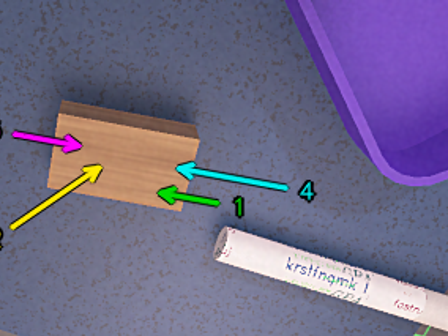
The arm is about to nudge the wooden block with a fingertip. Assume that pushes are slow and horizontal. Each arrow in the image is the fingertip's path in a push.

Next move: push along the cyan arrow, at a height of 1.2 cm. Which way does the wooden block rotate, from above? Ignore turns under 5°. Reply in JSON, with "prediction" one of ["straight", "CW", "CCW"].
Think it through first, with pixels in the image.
The push goes from (285, 187) to (179, 168).
In the image, it goes mostly left.
The center of mass is at (121, 156).
The push's line passes through the center of mass.
Pushing left, through the center of mass, slides it with almost no turn.
Answer: {"prediction": "straight"}
